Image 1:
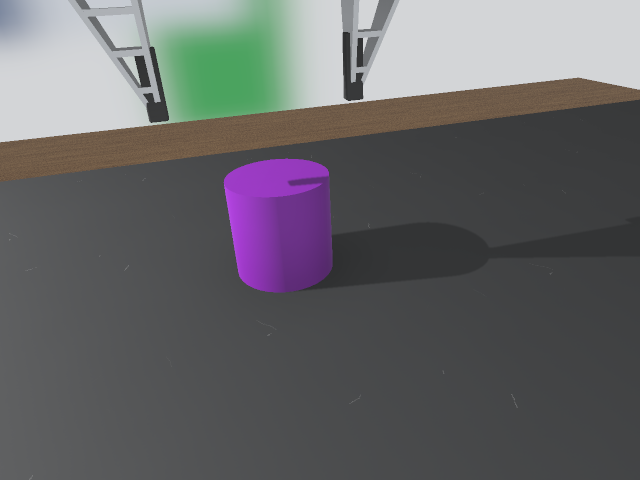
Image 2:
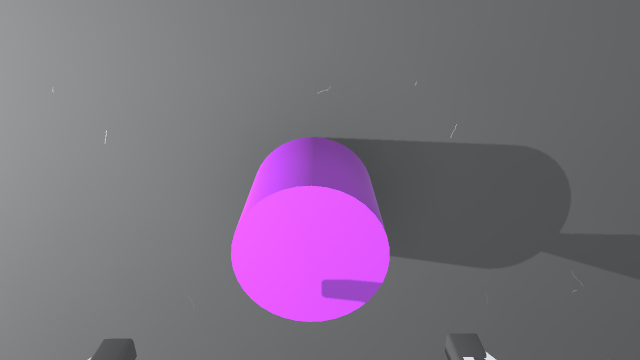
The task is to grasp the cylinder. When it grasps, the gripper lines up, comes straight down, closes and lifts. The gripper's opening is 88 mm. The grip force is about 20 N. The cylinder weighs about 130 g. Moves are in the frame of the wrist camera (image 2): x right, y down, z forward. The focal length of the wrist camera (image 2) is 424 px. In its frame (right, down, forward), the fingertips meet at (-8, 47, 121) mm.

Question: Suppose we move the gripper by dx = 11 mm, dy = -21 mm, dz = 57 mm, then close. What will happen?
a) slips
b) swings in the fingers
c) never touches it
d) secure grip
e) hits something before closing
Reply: d
